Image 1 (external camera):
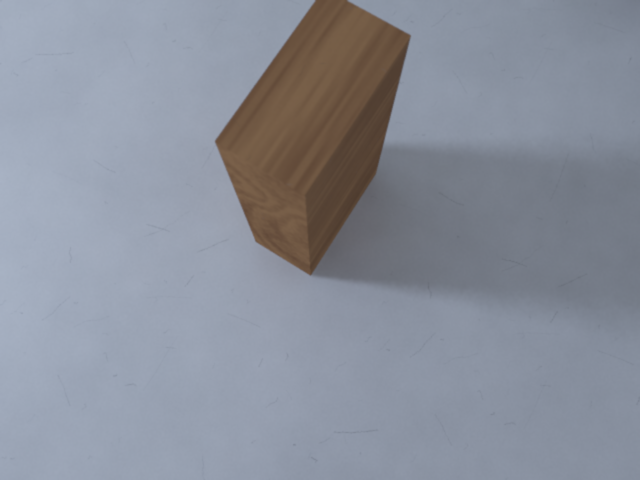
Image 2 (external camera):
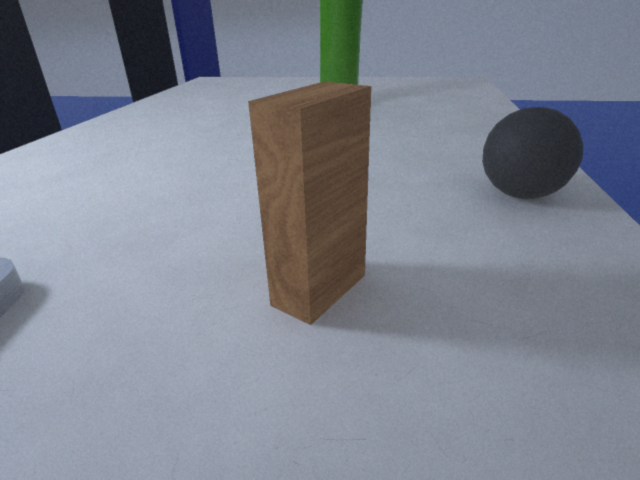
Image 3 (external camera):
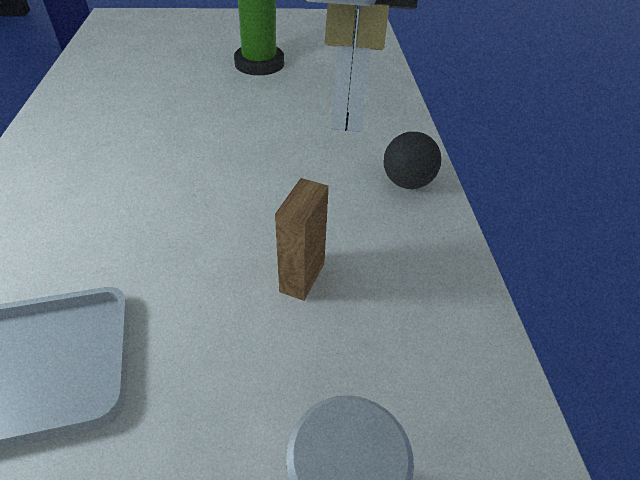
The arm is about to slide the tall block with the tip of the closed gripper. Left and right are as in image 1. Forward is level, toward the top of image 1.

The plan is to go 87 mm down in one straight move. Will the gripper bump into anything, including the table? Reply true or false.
false
